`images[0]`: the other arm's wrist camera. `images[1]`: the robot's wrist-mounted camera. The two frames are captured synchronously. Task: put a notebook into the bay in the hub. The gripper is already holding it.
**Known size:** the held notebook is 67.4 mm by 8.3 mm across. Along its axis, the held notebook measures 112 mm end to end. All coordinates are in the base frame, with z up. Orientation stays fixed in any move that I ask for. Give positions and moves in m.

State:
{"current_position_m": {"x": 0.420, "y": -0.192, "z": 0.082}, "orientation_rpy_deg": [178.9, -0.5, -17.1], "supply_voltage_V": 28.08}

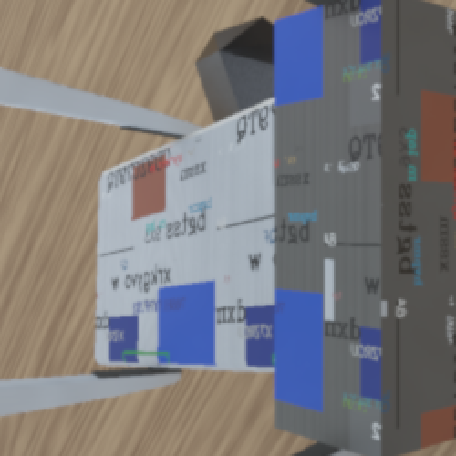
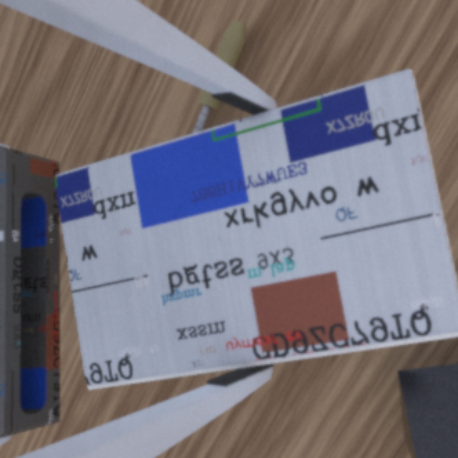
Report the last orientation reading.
[178.9, -0.5, -17.1]
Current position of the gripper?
{"x": 0.420, "y": -0.192, "z": 0.082}
